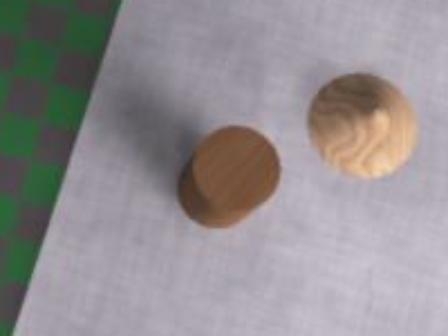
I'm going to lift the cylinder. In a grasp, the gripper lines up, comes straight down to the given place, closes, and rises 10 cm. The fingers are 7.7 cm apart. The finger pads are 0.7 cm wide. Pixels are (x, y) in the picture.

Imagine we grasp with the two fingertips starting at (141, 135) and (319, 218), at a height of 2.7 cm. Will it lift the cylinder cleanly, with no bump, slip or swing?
Yes
